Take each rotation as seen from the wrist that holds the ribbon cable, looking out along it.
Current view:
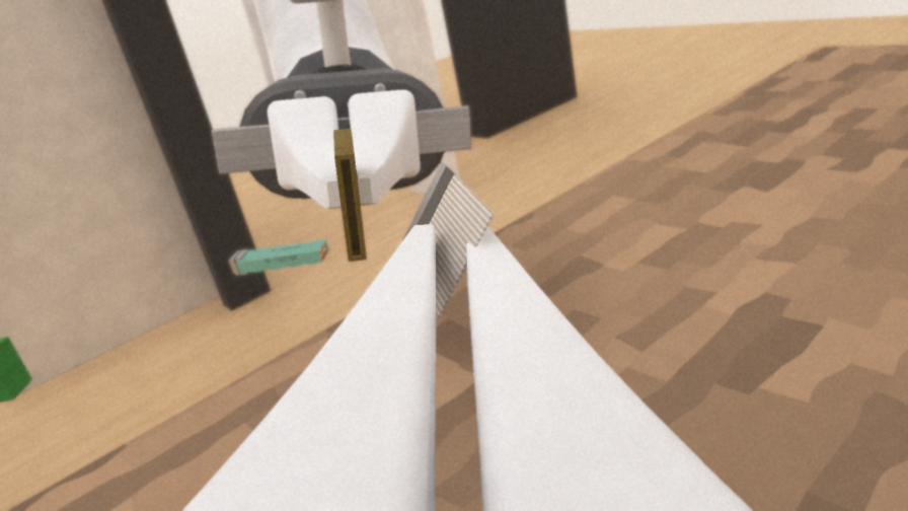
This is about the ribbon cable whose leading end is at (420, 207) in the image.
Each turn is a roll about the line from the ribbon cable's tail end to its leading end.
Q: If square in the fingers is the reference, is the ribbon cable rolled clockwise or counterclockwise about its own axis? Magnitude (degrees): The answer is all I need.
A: Clockwise, 30°
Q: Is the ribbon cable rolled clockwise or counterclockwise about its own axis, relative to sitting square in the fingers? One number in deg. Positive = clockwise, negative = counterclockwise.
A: 30
